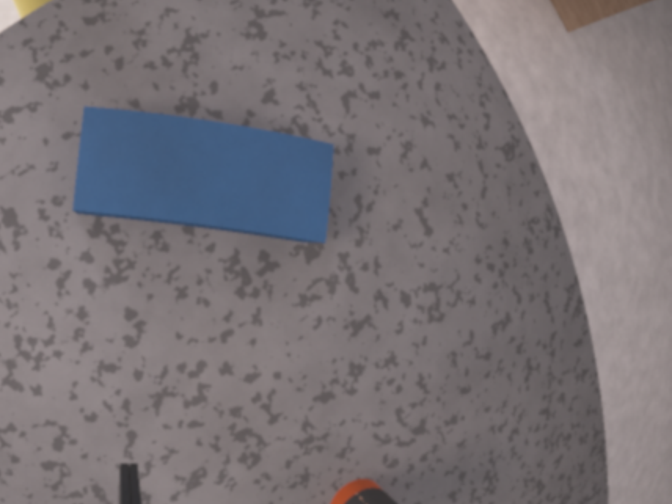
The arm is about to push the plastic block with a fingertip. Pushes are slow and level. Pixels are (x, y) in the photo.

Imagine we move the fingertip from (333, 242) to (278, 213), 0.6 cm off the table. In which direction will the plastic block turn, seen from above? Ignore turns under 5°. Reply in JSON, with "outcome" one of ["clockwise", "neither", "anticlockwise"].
{"outcome": "neither"}
